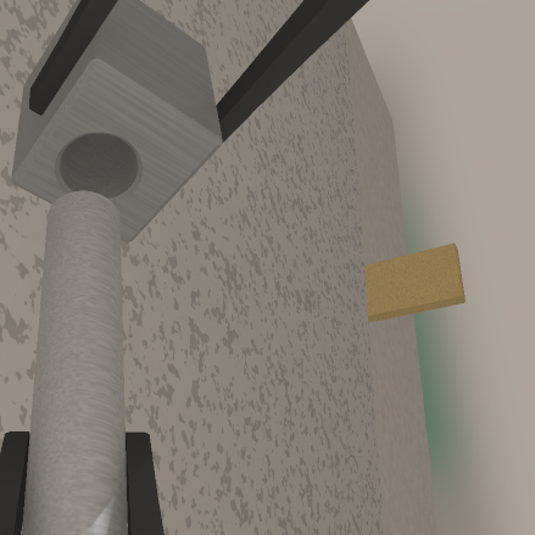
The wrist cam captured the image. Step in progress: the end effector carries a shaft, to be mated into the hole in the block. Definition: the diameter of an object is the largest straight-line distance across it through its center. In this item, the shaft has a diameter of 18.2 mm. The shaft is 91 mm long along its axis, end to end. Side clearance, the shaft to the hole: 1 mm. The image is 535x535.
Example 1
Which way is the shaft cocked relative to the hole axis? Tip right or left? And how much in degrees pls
0 degrees
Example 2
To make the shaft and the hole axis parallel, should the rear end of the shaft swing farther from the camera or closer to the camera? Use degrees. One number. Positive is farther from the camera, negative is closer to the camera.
1
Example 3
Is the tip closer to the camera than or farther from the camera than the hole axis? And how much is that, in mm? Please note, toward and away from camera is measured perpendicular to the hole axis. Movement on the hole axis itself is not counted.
5.1 mm farther
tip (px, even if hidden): (83, 217)
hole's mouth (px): (98, 170)
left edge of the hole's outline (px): (59, 169)
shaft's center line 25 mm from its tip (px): (81, 287)
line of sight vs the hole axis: 36 degrees
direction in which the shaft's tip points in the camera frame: [-0.01, -0.78, 0.63]
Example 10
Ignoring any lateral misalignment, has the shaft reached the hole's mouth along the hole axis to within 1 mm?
no
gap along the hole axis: 12.1 mm
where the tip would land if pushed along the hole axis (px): (84, 186)
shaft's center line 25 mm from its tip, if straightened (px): (82, 289)
